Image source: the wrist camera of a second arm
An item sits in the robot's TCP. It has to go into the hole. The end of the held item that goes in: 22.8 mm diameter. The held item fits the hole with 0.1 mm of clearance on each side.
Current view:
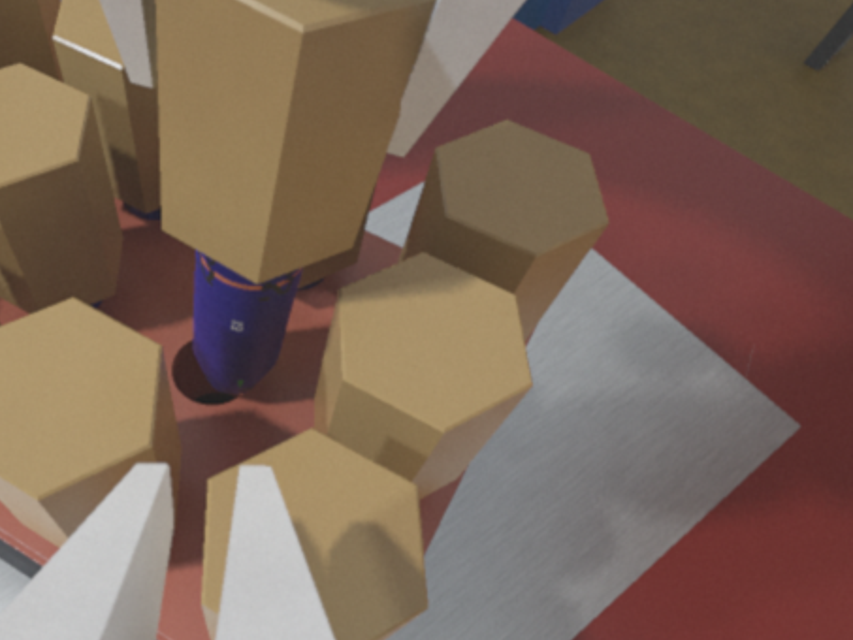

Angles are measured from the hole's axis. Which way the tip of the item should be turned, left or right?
It should be turned to the right.
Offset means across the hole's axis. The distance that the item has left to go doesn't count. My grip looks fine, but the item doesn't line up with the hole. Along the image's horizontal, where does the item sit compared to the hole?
To the right of it.
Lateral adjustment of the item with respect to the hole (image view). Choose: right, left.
Left
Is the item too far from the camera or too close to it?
Too close to the camera, by 1.6 mm.
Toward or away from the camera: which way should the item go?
Away from the camera
